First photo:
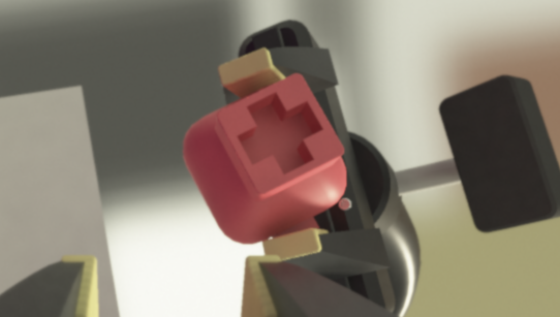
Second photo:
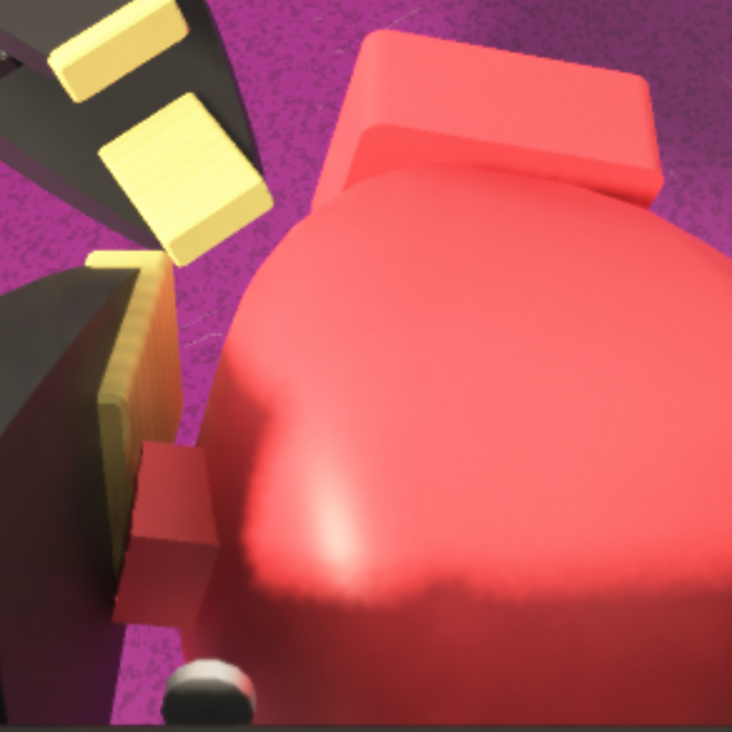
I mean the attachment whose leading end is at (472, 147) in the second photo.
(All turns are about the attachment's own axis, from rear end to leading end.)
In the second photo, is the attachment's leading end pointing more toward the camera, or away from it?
Away
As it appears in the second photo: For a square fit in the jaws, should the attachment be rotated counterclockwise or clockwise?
Counterclockwise
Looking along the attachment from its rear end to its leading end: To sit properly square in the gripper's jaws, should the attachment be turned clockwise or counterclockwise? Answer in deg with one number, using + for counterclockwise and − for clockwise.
14
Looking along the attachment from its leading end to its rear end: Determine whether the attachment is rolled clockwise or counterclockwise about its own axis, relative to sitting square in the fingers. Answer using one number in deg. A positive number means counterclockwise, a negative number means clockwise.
14
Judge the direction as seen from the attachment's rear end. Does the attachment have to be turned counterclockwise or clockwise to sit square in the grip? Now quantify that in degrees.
Counterclockwise, 14°
